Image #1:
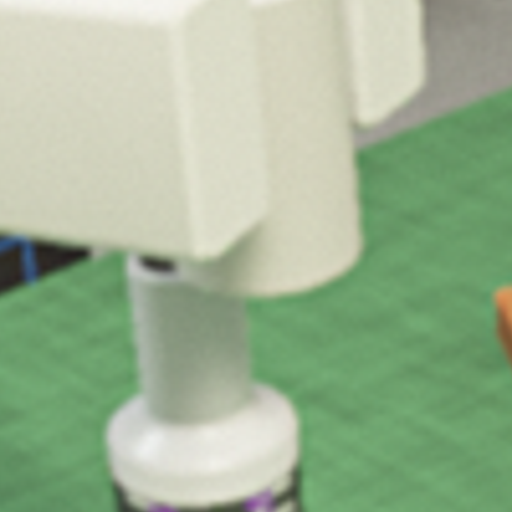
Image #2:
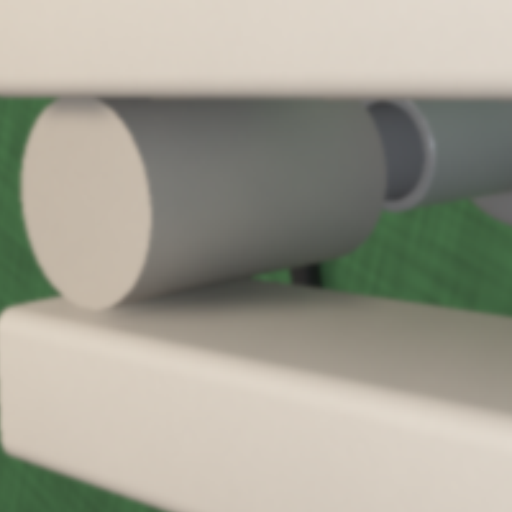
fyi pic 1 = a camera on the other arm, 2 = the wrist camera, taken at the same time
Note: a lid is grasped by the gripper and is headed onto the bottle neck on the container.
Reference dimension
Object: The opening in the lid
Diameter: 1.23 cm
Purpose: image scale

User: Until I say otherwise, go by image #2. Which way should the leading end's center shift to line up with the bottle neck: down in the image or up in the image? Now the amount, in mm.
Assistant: up, 0.4 mm

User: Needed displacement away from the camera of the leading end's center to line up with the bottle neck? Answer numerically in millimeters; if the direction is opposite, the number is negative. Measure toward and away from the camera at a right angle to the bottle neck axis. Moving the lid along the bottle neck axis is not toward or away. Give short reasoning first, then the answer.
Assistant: Image #2: leading end at [317, 165], bottle neck at [386, 151]
Image #1: leading end at [268, 256], bottle neck at [183, 253]
Let g be the gap along the axis, d the offset away from image #2's camera, and s the offset downward in image #2
s ≈ 0.4 mm
In image #2 it looks 6.2 mm out along the axis: 0.68 g + 0.73 d = 6.2
In image #1 it looks -1.1 mm out along the axis: 0.9 g - 0.19 d + 0.39 s = -1.1
Solving: g = 0.3 mm, d = 8.2 mm
So: -8.2

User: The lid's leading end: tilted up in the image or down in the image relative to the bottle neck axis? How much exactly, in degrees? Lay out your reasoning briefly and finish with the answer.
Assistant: Leading end at [317, 165]
20 mm back along its center line: [143, 191]
If it were straight, that would be at [140, 191]
The difference has a component of 0.8 px down in the image
At about 12.66 px/mm, that's 0.8 / 12.66 = 0.1 mm
Its rear end leans asin(0.1 / 20) = 0° that way
So: 0°

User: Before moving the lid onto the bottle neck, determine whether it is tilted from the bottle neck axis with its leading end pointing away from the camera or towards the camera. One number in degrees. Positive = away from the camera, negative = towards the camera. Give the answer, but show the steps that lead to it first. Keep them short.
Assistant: Leading end at [317, 165]
20 mm back along its center line: [143, 191]
If it were straight, that would be at [140, 191]
The difference has a component of 3.4 px towards the camera
At about 7.59 px/mm, that's 3.4 / 7.59 = 0.4 mm
Its rear end leans asin(0.4 / 20) = 1° that way, so its leading end points away from the camera
So: 1

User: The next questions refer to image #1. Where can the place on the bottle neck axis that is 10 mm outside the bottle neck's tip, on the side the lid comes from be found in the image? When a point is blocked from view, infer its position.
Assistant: [173, 151]

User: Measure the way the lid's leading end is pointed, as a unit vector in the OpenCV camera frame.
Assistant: [0.13, 0.83, 0.54]

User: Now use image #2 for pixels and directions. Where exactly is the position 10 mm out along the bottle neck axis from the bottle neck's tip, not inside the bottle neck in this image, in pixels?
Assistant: [301, 163]

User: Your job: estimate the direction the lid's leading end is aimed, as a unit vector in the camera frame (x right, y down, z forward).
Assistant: [0.77, -0.02, 0.64]

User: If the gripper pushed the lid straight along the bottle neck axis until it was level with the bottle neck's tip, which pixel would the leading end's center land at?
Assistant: [320, 165]

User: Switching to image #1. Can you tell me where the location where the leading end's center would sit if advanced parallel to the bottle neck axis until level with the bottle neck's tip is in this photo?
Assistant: [268, 260]

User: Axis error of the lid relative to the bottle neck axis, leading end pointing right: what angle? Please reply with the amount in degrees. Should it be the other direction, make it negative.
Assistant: 1

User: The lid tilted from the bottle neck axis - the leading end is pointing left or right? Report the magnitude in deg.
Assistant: right, 1°
